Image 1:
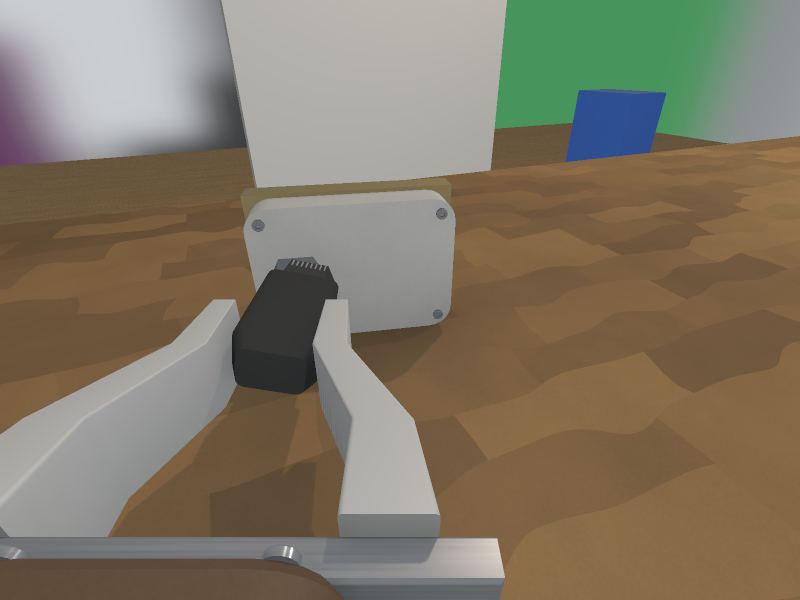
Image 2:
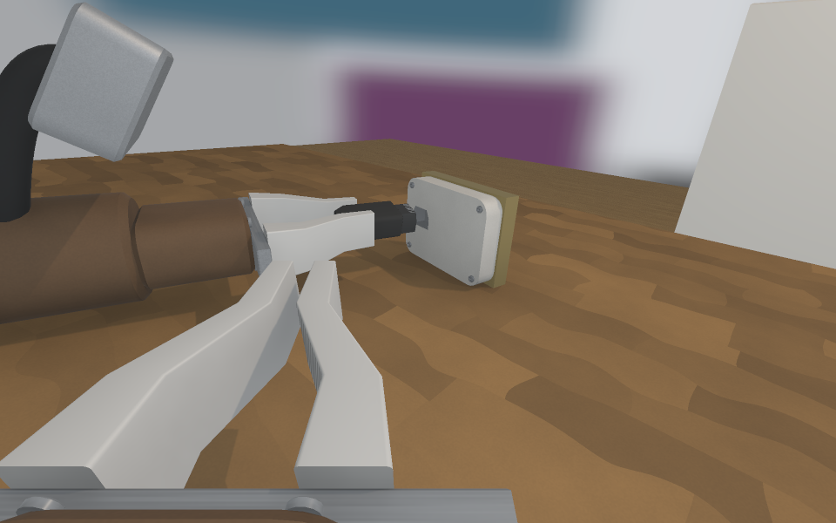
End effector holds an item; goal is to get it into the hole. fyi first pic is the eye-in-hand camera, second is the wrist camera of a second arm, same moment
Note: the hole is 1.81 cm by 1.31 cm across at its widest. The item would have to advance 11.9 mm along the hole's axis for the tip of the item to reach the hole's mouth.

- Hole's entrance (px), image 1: [298, 273]
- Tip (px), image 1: [308, 278]
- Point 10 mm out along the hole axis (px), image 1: [296, 286]
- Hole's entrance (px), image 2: [420, 217]
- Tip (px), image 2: [410, 216]
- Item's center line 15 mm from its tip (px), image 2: [389, 218]
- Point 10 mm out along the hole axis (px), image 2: [408, 219]
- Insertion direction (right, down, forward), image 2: [0.80, -0.20, 0.56]
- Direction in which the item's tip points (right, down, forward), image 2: [0.89, -0.16, 0.44]
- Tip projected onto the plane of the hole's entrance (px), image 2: [425, 214]
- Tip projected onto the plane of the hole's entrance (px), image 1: [309, 264]
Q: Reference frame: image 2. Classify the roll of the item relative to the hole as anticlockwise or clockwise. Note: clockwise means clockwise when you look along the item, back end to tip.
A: Clockwise
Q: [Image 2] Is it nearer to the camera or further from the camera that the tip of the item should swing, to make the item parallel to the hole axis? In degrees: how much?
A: 9° further
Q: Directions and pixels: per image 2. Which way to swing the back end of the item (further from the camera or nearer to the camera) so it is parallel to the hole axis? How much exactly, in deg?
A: 9° nearer
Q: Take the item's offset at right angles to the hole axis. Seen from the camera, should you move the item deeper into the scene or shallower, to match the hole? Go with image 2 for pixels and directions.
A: Deeper
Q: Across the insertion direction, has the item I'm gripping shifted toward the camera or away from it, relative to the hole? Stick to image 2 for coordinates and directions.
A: It has shifted toward the camera.
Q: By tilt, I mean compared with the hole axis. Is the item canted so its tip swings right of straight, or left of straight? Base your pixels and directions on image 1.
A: Right
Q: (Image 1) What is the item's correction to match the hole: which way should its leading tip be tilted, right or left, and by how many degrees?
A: Left, 9 degrees
